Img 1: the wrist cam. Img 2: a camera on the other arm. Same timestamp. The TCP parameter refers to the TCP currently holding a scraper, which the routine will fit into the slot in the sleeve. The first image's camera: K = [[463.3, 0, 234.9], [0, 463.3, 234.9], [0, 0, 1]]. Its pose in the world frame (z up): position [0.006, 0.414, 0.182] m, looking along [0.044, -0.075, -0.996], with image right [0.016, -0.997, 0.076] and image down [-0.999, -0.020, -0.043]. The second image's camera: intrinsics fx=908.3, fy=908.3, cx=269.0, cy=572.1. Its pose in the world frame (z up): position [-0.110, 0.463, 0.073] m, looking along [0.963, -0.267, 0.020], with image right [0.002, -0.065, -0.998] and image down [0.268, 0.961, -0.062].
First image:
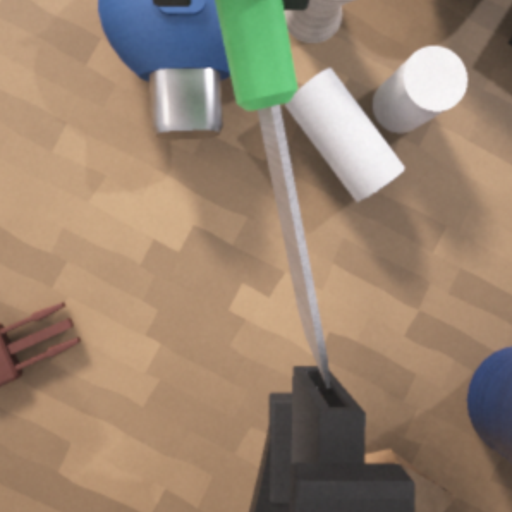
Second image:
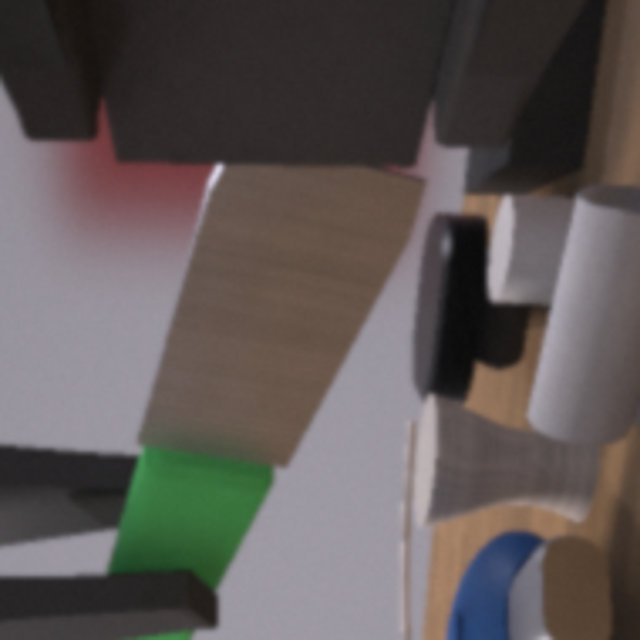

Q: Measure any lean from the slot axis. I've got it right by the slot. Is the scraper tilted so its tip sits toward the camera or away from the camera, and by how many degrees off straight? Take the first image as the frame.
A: Tip away from the camera, 19°

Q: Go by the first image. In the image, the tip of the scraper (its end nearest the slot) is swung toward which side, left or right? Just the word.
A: right

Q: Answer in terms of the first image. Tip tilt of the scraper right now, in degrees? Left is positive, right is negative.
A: -10°

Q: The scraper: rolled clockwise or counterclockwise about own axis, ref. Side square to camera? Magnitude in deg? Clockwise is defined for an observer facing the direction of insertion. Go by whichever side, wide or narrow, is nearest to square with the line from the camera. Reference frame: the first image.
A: Counterclockwise, 7°

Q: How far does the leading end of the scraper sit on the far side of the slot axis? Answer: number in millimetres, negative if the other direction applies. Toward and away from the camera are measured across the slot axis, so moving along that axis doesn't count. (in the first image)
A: 8.0

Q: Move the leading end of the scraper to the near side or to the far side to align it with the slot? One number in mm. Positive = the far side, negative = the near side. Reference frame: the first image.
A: -8.0

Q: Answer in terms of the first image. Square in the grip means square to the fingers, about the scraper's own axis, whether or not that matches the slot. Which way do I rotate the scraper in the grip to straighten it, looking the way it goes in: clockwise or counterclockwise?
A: clockwise

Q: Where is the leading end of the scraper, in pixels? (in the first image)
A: (316, 359)

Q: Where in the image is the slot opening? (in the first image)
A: (323, 384)

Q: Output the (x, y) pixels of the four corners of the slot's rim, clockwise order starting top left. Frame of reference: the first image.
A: (304, 368), (318, 368), (347, 406), (330, 405)

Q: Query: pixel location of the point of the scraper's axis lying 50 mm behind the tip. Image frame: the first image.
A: (276, 155)

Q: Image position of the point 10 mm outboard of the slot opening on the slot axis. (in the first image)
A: (323, 339)

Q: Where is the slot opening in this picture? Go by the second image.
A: (266, 134)

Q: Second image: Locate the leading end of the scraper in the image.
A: (334, 157)

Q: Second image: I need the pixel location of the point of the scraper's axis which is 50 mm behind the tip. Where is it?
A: (228, 416)

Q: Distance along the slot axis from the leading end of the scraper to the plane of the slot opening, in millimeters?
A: 3.6 mm

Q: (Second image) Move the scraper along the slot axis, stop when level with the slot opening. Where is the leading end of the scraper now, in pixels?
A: (337, 135)

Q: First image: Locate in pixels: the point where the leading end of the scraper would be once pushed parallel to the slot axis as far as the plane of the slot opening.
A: (316, 374)

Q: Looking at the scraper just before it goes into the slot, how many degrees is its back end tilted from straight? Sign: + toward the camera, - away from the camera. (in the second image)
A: +15°

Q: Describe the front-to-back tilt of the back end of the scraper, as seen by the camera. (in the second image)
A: Leaning toward the camera

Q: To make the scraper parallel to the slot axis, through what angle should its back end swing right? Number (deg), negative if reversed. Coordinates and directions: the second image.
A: 15

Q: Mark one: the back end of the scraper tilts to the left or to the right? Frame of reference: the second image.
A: left
